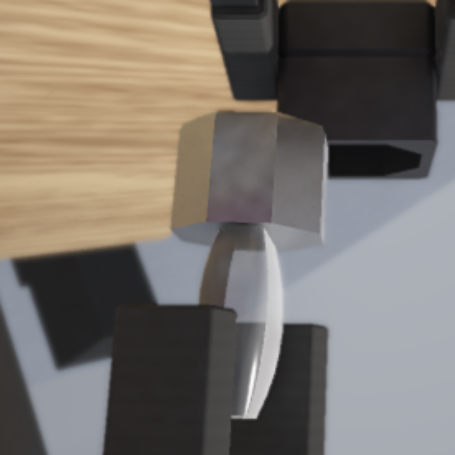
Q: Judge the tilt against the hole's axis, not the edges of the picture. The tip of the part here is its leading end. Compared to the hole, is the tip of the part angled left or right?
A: Right.

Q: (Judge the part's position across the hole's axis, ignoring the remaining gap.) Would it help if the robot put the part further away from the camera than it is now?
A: Yes

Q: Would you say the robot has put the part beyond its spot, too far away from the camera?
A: No

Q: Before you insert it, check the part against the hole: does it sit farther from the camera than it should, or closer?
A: Closer

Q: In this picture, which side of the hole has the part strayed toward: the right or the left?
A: It has strayed toward the left.
